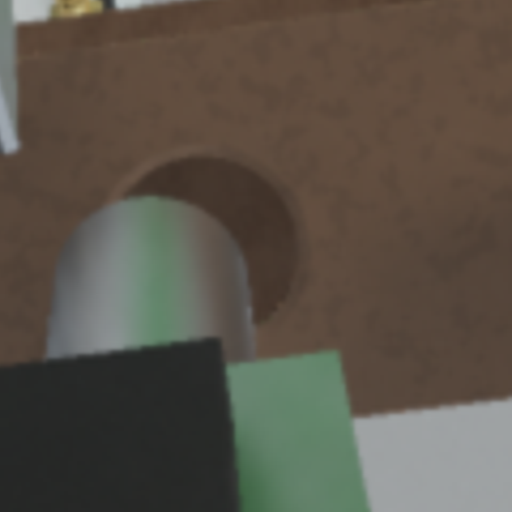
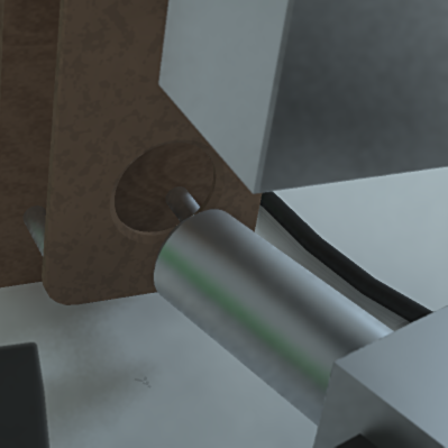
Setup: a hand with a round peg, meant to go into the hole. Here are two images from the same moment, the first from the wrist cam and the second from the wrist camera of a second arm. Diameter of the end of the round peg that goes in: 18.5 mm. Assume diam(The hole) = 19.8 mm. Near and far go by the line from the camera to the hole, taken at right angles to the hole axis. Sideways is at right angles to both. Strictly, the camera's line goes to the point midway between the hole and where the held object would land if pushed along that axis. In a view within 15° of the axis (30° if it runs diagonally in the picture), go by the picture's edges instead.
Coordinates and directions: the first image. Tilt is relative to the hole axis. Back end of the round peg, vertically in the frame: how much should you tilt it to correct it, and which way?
17°, up
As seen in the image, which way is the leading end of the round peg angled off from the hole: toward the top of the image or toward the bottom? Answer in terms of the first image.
top
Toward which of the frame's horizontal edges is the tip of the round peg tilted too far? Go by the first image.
Toward the top edge
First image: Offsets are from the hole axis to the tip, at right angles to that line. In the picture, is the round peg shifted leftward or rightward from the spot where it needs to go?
It's shifted leftward.
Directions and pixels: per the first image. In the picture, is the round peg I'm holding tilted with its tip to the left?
Yes
